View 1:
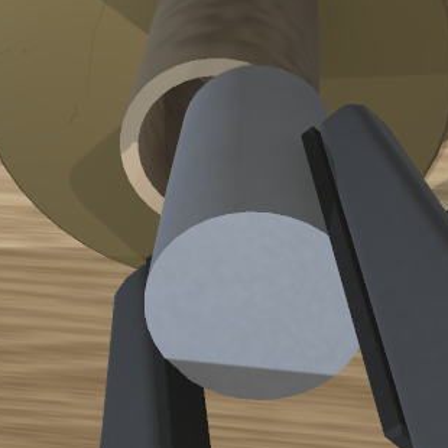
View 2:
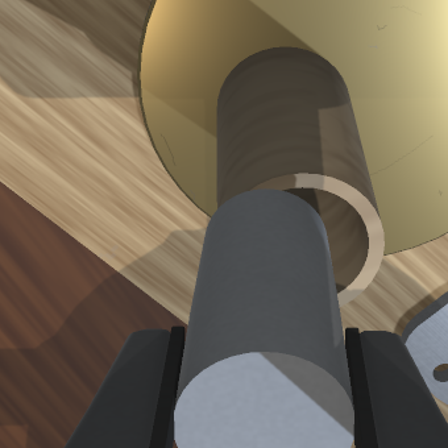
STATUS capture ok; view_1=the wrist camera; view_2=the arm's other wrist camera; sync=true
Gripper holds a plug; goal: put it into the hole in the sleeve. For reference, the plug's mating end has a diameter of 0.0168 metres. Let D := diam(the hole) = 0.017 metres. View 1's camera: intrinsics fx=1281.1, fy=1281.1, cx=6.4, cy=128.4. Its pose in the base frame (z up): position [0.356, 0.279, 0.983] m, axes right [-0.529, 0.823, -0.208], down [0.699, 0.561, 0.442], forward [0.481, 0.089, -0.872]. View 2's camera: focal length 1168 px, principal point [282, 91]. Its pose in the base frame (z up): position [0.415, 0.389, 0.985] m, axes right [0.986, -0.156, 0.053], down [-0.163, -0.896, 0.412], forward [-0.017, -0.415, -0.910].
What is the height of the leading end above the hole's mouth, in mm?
0.5 mm

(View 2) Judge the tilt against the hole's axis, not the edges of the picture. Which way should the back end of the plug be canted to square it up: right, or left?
It should be canted right.

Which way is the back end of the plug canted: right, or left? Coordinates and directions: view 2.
It's canted left.

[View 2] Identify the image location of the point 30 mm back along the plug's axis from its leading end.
[264, 400]

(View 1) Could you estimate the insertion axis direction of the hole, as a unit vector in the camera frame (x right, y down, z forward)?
[0.21, -0.44, 0.87]

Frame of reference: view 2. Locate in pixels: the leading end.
[266, 242]

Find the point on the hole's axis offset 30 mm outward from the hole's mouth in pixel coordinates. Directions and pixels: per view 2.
[321, 404]

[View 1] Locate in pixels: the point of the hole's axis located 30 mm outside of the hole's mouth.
[195, 309]

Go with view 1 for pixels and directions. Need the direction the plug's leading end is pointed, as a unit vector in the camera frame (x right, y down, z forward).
[0.18, -0.42, 0.89]

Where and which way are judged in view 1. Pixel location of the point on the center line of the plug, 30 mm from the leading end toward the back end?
[254, 283]

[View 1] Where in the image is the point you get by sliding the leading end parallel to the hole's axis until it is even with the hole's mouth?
[256, 131]

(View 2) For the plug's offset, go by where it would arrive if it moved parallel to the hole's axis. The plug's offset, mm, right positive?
-4.3 mm

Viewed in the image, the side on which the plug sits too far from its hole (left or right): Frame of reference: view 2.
Left

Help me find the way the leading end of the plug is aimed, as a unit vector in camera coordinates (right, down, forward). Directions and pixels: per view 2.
[-0.01, -0.41, 0.91]

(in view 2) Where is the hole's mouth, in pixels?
[301, 247]

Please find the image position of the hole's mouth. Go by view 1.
[218, 149]

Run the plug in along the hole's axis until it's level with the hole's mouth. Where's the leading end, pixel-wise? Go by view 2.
[265, 240]

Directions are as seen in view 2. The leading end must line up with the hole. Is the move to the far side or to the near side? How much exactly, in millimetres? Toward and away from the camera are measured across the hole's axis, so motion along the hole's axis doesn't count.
Far side, 1.5 mm

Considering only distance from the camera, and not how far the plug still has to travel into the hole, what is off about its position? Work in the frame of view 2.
It is too close to the camera

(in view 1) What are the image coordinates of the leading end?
[256, 133]

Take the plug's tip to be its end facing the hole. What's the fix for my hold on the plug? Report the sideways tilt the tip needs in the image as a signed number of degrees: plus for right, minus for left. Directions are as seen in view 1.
2°

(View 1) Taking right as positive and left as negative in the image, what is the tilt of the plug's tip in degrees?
-2°

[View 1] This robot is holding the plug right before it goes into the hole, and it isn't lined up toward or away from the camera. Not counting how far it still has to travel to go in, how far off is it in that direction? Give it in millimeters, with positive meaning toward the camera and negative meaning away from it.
+2.6 mm

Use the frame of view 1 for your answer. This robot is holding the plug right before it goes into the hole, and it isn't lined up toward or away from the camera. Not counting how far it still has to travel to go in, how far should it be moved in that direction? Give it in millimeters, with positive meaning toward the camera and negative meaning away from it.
-2.6 mm
